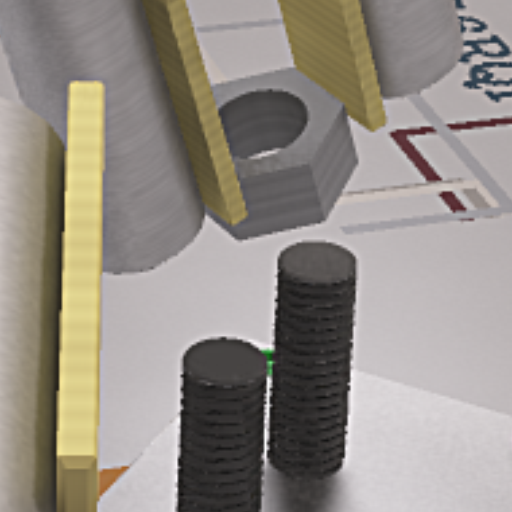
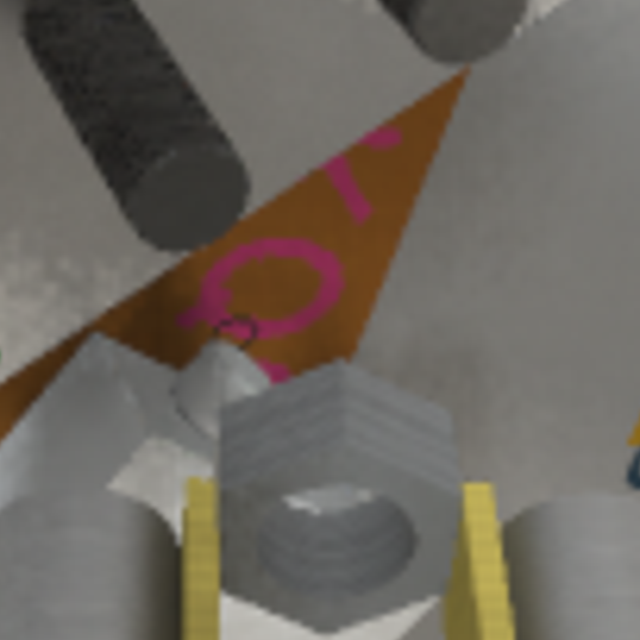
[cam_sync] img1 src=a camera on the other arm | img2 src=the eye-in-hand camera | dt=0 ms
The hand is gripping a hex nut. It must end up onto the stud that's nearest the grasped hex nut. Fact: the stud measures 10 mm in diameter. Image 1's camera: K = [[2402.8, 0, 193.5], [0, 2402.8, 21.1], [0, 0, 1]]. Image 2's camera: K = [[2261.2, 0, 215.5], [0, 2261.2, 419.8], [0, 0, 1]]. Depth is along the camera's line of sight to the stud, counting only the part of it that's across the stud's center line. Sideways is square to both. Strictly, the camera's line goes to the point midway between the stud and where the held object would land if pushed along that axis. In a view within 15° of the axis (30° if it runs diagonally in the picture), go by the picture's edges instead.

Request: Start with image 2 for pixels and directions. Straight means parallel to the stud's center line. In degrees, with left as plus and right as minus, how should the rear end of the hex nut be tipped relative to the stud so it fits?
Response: -19°

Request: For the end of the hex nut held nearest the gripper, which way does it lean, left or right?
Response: left

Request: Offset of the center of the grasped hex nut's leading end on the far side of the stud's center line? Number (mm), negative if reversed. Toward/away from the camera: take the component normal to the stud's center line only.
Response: 5.6

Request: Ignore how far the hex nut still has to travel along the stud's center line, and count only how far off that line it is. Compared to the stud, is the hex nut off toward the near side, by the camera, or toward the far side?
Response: Toward the far side, 5.6 mm.
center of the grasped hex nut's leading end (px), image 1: [274, 183]
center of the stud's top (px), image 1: [225, 359]
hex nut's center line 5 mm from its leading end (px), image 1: [264, 148]
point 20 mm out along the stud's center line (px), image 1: [232, 201]
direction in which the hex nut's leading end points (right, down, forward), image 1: [0.22, 0.77, 0.60]
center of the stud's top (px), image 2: [192, 202]
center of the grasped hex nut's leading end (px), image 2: [329, 456]
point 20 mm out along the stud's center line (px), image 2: [290, 358]
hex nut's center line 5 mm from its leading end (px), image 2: [333, 507]
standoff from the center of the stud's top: 24.5 mm
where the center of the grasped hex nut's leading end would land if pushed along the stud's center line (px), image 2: [207, 258]
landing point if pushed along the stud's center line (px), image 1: [263, 379]
